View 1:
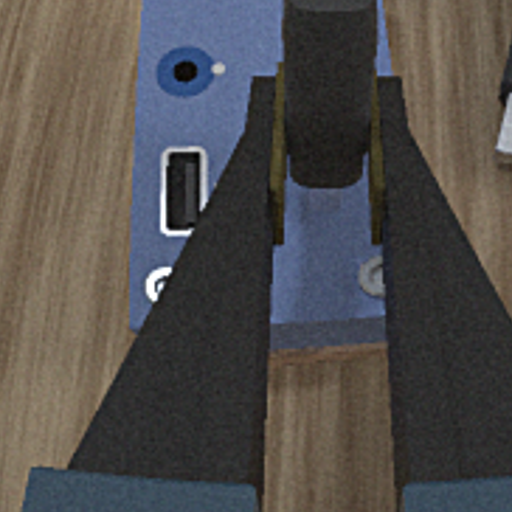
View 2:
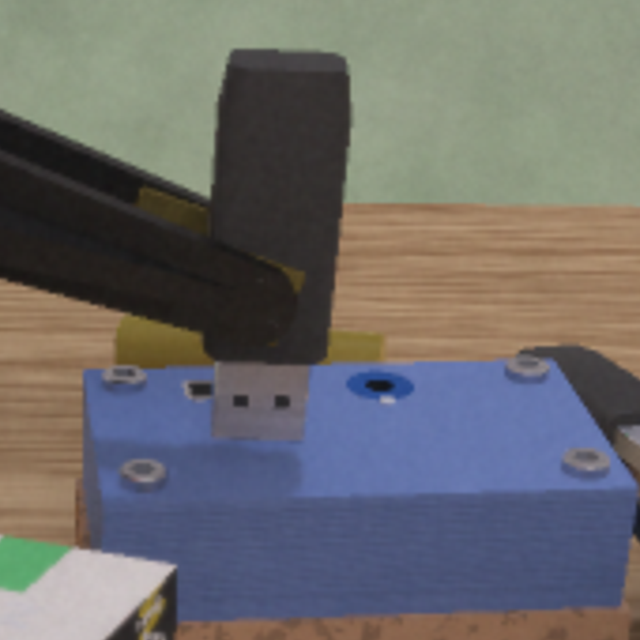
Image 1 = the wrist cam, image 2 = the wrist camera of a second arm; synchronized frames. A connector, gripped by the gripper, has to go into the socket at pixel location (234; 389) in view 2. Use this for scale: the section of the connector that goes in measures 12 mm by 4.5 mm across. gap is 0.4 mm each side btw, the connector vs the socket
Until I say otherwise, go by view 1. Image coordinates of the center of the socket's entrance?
(183, 190)

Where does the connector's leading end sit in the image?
(324, 174)

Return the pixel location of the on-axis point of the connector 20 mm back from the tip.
(326, 105)

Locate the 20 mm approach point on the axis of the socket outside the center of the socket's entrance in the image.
(161, 130)

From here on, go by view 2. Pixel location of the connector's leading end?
(256, 433)

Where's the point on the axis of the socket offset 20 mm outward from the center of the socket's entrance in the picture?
(240, 254)

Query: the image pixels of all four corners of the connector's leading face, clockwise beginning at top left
(209, 424), (300, 427), (303, 442), (211, 439)

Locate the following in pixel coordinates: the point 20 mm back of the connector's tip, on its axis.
(268, 291)

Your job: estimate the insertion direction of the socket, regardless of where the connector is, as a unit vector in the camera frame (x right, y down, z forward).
[-0.02, 0.88, 0.48]

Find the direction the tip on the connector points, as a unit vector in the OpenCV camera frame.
[-0.05, 0.87, 0.49]

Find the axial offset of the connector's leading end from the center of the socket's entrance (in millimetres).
3

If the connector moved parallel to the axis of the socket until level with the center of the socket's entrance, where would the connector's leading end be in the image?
(255, 455)

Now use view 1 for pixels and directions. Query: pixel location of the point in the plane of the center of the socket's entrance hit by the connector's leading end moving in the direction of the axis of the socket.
(324, 183)

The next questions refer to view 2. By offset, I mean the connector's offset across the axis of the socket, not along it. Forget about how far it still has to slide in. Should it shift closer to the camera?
No

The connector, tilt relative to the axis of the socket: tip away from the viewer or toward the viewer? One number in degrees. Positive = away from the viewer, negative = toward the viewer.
1

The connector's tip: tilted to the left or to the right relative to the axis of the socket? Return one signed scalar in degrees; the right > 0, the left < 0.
-2

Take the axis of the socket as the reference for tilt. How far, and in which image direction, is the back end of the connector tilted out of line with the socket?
2° to the right

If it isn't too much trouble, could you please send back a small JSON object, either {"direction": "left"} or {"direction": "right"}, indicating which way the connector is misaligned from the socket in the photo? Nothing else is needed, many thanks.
{"direction": "right"}

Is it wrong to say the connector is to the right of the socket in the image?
No

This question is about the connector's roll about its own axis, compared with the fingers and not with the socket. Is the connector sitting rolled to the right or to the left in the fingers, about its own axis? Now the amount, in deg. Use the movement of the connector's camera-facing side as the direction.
0°
